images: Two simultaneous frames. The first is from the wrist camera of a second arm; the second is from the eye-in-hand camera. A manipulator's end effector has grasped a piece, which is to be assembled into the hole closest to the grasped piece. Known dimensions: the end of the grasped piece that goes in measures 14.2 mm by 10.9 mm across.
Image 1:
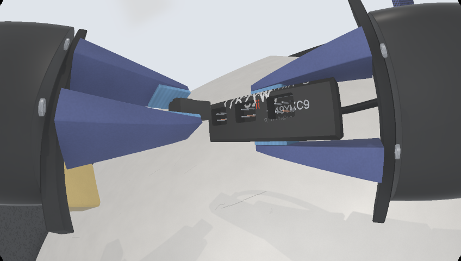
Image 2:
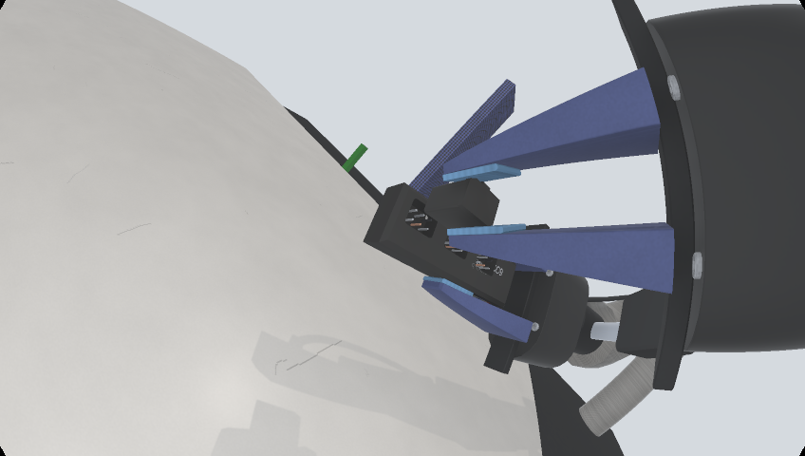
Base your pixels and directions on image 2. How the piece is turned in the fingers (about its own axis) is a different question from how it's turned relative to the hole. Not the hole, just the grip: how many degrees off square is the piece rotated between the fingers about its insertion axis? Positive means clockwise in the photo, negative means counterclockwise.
32°
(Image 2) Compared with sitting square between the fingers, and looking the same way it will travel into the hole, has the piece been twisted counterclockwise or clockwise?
clockwise
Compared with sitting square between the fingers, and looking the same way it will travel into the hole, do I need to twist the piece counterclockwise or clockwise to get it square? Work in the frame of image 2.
counterclockwise
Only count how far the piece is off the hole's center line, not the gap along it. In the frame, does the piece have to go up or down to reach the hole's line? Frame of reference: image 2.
It has to go down in the frame.
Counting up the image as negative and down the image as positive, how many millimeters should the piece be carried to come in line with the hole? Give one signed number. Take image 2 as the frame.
+3.1 mm
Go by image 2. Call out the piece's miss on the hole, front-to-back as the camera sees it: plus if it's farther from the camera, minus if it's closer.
+0.8 mm
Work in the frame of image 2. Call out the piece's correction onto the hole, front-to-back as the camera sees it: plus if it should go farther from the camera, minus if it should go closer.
-0.8 mm
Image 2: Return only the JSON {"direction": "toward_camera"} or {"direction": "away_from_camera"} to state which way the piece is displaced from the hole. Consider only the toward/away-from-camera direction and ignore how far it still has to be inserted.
{"direction": "away_from_camera"}
